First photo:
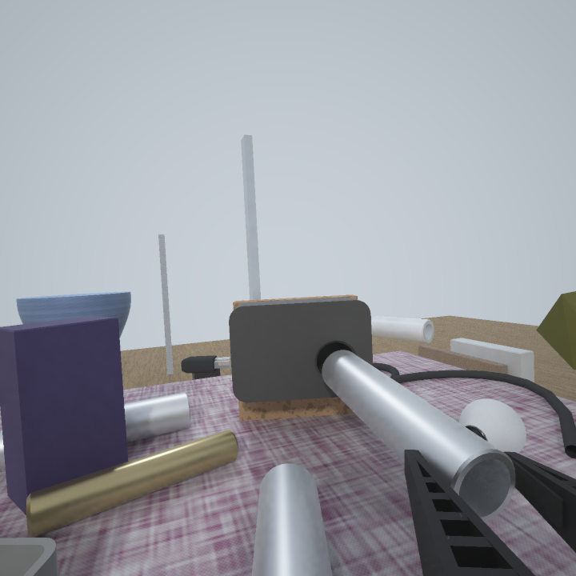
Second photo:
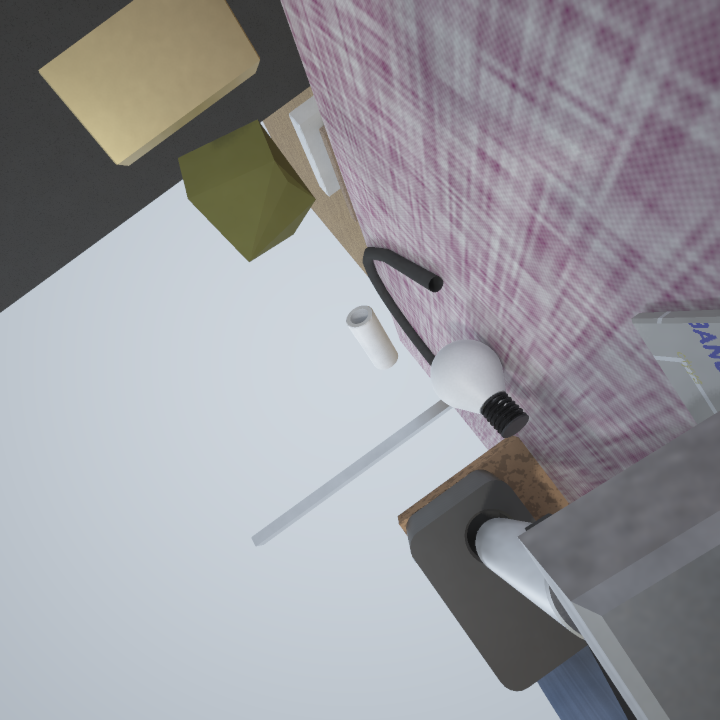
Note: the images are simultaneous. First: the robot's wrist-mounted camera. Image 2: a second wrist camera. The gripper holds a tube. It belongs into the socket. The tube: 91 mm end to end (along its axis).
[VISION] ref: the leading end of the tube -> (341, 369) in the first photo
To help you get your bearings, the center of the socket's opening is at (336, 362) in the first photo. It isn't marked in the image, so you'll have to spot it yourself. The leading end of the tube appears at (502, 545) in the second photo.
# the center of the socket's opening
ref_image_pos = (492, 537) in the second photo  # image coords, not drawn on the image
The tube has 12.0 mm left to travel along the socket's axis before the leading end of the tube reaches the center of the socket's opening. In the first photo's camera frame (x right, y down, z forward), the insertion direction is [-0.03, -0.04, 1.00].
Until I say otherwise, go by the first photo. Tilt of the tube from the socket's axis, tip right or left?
left

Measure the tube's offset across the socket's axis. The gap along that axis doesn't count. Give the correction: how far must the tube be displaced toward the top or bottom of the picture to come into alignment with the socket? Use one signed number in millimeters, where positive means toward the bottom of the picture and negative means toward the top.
-1 mm

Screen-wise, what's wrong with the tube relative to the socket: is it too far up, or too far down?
It's too far down on the screen.

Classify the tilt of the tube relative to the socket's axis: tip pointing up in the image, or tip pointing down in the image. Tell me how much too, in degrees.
5 deg up

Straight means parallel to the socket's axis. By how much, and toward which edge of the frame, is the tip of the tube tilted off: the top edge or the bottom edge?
5° toward the top edge
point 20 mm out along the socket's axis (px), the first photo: (344, 372)
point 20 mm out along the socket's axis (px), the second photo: (506, 553)
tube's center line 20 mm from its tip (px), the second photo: (514, 550)
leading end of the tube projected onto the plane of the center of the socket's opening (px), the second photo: (494, 535)
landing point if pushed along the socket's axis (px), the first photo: (336, 364)

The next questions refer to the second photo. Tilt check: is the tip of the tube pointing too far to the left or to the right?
right

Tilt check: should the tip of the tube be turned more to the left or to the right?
left
